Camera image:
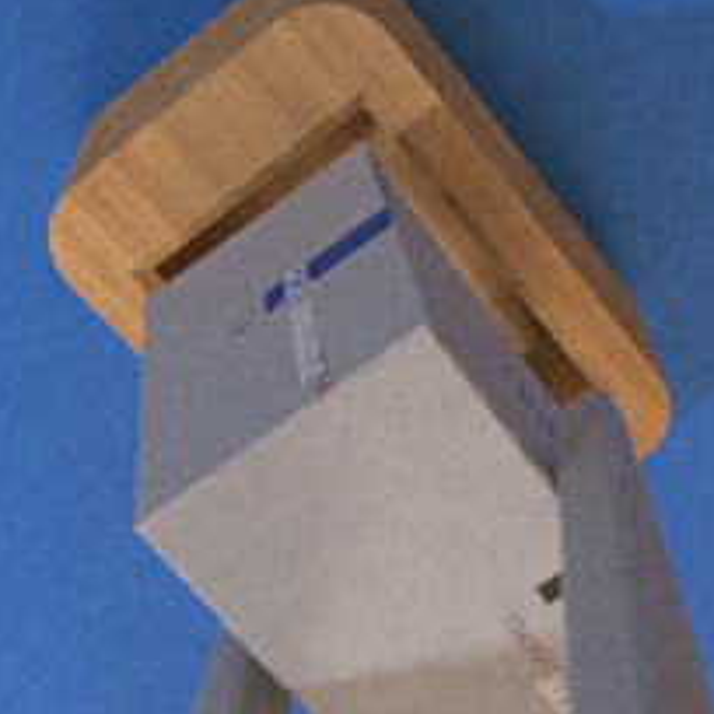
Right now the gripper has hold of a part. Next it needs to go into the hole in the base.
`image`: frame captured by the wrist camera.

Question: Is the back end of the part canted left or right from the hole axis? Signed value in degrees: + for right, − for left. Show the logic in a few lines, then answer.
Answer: Leading end at (367, 365)
50 mm back along its center line: (423, 575)
If it were straight, that would be at (377, 604)
The difference has a component of 46.9 px right
At about 10.56 px/mm, that's 46.9 / 10.56 = 4.4 mm
Its back end leans asin(4.4 / 50) = 5° that way, so its leading end points left
=> 5
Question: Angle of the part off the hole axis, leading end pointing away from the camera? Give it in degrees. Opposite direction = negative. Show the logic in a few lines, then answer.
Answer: If it were straight, the part would be seen about 27° from end-on
It's seen about 24° from end-on
Its back end leans 27 - 24 = 3° closer to the camera, so its leading end points farther from the camera
=> 3
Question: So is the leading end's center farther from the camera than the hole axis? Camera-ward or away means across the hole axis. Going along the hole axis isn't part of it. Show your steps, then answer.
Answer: Leading end at (367, 365), hole at (379, 335)
Gap along the axis ≈ 12.3 mm
Pushed straight in, it lands at (365, 321)
Its miss has a component of 14.2 px closer to the camera
Scale that way ≈ 7.02 px/mm
Offset = 14.2 / 7.02 = 2.0 mm
=> No
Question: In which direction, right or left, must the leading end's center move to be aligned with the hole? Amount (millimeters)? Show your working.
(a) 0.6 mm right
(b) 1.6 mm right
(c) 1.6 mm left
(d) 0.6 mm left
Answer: Leading end at (367, 365), hole at (379, 335)
Gap along the axis ≈ 12.3 mm
Pushed straight in, it lands at (365, 321)
Its miss has a component of 12.8 px left
Scale that way ≈ 7.77 px/mm
Offset = 12.8 / 7.77 = 1.6 mm
=> b
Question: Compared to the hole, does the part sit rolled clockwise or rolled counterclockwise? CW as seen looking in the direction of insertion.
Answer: Clockwise
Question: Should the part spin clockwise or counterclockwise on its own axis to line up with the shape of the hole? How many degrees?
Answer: Counterclockwise, 3°
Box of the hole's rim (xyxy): [151, 110, 595, 529]
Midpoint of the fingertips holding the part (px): (417, 506)
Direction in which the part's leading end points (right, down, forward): [-0.13, -0.44, 0.89]
